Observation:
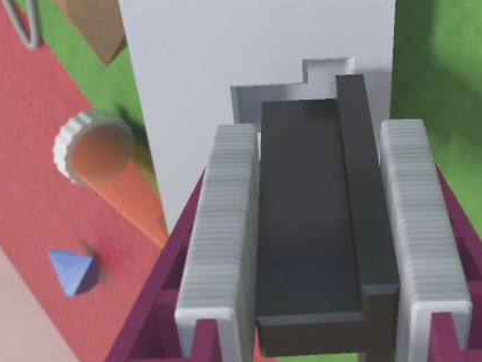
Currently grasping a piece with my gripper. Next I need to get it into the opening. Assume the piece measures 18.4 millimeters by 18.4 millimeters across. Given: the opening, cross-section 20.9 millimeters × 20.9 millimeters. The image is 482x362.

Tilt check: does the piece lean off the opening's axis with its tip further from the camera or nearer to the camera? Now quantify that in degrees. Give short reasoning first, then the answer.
Tip at [312, 115]
30 mm back along its center line: [320, 230]
If it were straight, that would be at [320, 230]
The difference has a component of 0.0 px nearer to the camera
At about 4.65 px/mm, that's 0.0 / 4.65 = 0.0 mm
Its rear end leans asin(0.0 / 30) = 0° that way
Final answer: 0°
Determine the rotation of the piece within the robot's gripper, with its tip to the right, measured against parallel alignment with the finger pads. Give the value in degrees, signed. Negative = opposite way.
-2
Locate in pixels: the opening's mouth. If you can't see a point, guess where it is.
[293, 111]
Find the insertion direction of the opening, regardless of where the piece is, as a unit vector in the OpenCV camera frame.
[-0.05, -0.61, 0.79]
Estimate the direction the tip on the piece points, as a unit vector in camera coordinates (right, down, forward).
[-0.05, -0.61, 0.79]
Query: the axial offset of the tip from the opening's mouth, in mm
1.9 mm
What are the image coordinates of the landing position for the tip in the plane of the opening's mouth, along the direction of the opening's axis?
[312, 109]
